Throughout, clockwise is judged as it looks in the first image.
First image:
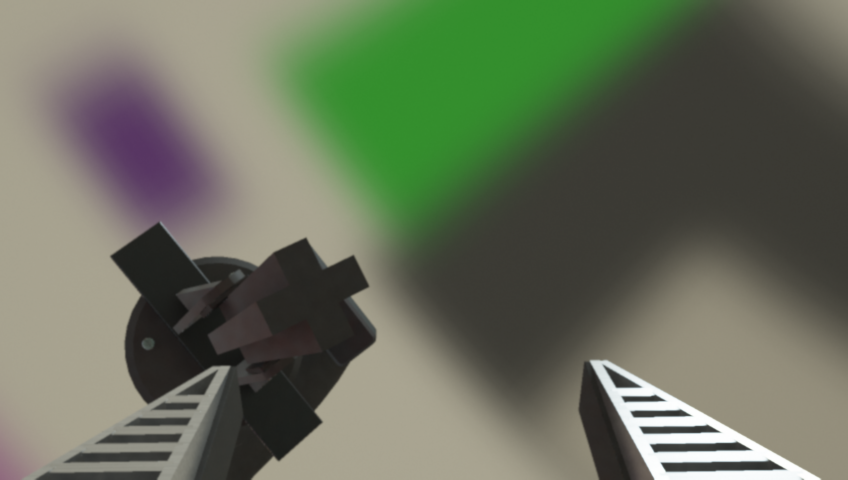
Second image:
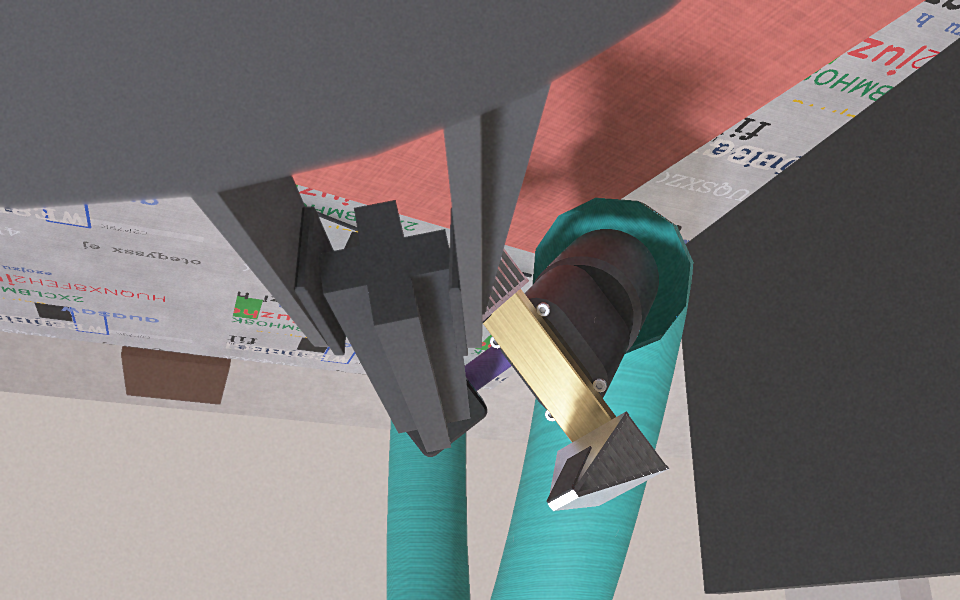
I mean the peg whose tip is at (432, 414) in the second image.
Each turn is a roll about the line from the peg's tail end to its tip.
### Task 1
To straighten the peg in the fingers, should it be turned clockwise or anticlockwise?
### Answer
anticlockwise
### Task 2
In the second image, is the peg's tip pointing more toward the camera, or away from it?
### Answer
away
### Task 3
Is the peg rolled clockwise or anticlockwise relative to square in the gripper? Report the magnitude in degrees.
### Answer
12.5° clockwise
